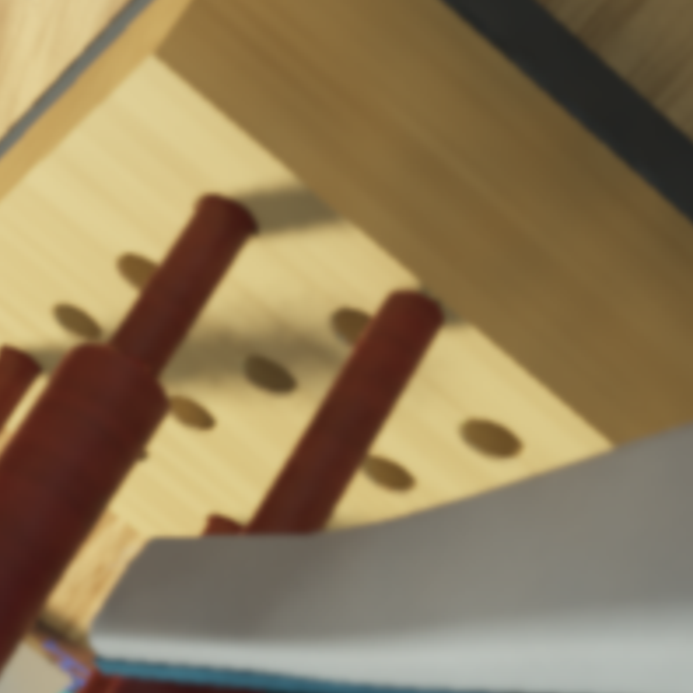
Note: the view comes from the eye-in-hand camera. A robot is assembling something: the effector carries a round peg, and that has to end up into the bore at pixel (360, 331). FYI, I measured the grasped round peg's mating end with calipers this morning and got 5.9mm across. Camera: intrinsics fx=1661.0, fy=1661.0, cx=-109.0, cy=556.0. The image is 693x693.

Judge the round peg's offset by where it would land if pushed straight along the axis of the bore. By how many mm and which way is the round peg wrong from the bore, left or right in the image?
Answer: 3 mm right
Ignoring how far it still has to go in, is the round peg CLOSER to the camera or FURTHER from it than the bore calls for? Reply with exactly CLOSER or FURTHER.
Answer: CLOSER
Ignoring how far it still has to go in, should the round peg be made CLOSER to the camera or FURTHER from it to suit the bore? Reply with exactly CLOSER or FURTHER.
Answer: FURTHER
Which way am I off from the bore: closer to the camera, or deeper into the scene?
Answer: Closer to the camera.
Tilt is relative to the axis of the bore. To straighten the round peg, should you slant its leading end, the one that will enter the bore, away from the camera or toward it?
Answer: toward
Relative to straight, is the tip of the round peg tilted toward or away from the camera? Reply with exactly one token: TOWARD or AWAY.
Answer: AWAY
